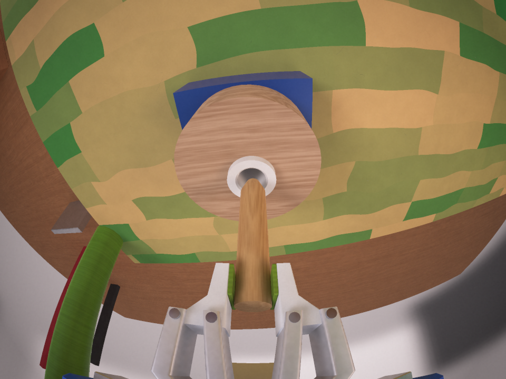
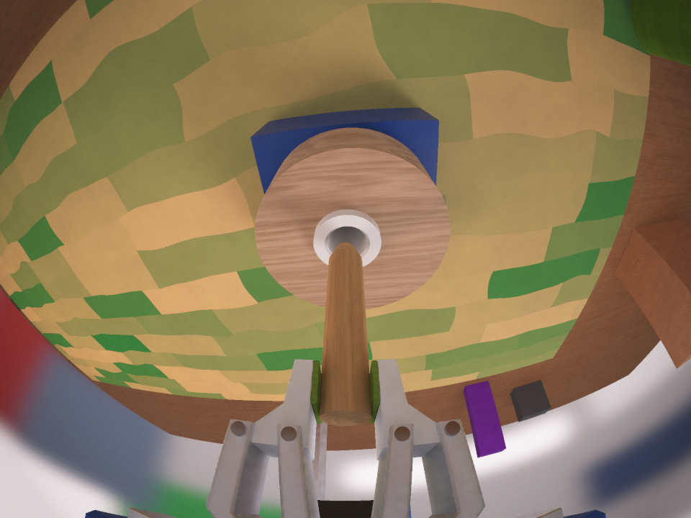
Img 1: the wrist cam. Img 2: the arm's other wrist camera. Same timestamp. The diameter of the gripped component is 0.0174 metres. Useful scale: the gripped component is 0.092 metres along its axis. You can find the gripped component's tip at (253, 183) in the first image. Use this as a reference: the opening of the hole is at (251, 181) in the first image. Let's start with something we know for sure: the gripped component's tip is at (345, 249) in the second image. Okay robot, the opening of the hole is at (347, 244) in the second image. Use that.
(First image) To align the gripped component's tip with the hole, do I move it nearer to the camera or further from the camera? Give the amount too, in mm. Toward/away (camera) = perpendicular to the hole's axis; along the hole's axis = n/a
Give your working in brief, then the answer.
The first image: tip at (253, 183), hole at (251, 181)
The second image: tip at (345, 249), hole at (347, 244)
Let g be the gap along the axis, d the offset away from the first image's camera, and s the offset to the right in the first image
s ≈ 1.0 mm
In the first image it looks 1.8 mm out along the axis: 0.6 g + 0.8 d = 1.8
In the second image it looks 2.9 mm out along the axis: 0.59 g - 0.81 d - 0.01 s = 2.9
Solving: g = 4.0 mm, d = -0.7 mm
Final answer: 0.7 mm further
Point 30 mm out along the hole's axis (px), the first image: (251, 208)
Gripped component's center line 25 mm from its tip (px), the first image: (253, 206)
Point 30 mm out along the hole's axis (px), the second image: (347, 281)
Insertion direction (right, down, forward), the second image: [0.00, -0.63, 0.77]
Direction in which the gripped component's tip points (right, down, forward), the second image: [0.00, -0.63, 0.77]
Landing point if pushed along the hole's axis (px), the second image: (345, 245)
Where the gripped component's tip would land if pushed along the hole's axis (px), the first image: (253, 180)
